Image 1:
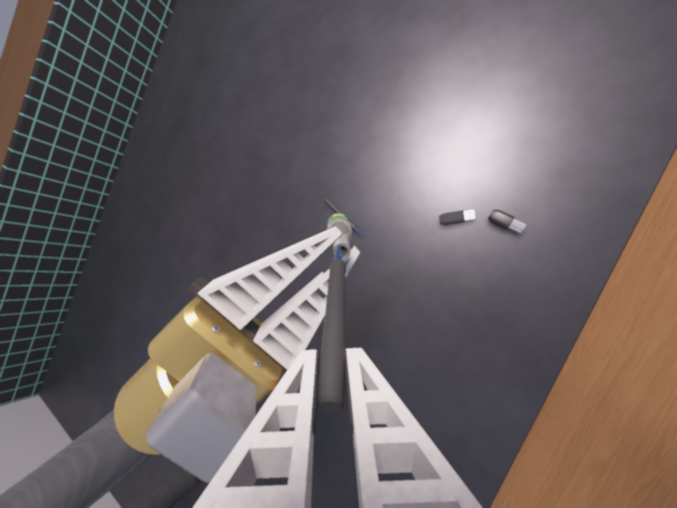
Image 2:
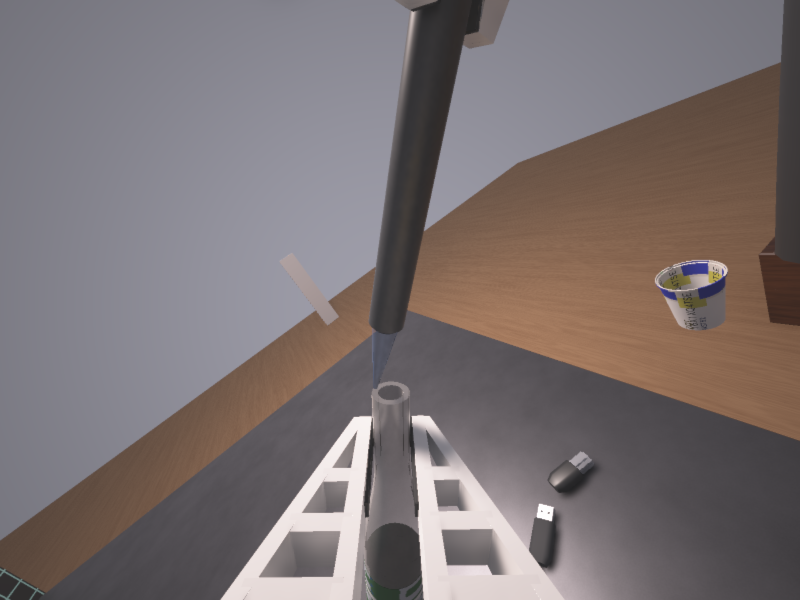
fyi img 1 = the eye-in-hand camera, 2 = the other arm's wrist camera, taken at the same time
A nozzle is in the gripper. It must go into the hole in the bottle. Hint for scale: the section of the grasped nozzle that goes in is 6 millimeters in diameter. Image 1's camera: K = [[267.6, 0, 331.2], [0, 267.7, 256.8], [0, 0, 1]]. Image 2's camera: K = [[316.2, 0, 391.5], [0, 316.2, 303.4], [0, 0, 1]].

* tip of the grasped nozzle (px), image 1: [339, 245]
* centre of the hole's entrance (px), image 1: [342, 251]
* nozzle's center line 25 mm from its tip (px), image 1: [337, 270]
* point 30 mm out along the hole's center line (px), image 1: [344, 268]
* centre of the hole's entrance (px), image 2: [390, 392]
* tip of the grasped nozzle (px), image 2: [375, 387]
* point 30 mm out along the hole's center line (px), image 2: [387, 276]
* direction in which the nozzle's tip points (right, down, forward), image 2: [-0.15, 0.83, 0.53]
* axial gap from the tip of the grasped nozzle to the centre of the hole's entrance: 0.7 mm
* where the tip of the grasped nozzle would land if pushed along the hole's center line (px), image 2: [375, 389]
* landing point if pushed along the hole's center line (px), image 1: [339, 244]
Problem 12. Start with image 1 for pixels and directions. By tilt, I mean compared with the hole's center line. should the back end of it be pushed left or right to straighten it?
right
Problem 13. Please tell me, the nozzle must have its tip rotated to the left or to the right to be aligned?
To the left.
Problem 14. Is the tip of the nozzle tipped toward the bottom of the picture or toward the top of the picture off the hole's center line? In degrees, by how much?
16° up
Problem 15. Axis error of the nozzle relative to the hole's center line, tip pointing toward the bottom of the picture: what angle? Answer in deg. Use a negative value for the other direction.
-16
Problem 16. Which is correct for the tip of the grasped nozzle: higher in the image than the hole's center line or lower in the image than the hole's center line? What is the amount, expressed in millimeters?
3.7 mm higher
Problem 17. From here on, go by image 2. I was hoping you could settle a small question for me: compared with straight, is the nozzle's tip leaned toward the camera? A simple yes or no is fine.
No
